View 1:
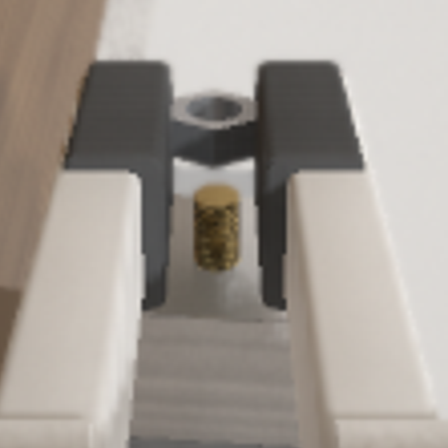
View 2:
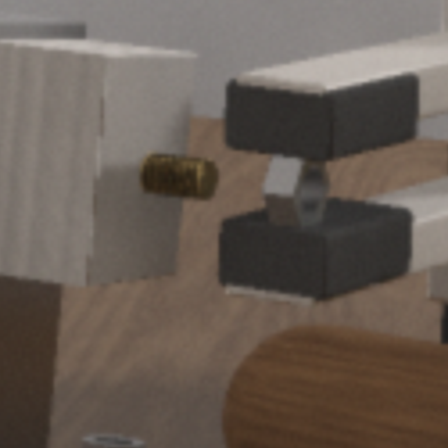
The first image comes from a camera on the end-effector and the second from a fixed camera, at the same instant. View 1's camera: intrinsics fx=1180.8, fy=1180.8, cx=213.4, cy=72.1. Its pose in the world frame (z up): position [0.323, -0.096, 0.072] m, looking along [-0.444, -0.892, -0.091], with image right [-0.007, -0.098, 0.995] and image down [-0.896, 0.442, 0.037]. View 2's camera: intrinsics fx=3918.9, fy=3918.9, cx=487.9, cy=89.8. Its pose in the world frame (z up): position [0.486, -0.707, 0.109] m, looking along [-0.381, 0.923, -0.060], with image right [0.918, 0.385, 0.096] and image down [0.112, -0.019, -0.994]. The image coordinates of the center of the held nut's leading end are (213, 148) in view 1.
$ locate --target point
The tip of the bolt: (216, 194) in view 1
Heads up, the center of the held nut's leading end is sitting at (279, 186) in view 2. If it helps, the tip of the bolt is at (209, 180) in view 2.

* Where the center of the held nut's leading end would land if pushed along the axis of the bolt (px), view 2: (222, 179)
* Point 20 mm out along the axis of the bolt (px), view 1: (215, 47)
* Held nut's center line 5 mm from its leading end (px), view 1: (214, 109)
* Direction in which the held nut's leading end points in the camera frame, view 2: [-0.89, -0.10, 0.43]

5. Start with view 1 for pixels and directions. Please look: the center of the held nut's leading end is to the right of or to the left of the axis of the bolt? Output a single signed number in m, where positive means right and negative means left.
0.000
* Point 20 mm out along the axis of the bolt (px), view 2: (339, 198)
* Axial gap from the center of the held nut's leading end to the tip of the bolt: 0.009 m

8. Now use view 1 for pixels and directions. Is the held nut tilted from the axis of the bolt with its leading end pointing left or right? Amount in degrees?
1° left

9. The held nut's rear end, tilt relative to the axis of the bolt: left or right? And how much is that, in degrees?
1° right

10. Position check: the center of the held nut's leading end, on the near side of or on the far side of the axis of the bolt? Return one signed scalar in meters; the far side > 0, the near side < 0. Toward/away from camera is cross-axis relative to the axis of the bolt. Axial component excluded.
-0.004

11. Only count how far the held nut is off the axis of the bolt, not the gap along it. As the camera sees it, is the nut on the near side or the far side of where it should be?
the near side
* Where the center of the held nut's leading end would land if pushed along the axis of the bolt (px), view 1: (214, 212)

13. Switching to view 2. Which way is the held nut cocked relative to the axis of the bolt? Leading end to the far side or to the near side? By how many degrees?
3° to the far side

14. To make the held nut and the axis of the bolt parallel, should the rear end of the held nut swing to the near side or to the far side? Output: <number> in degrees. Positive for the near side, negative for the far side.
-3

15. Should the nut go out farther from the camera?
No

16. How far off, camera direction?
4 mm too far from the camera.
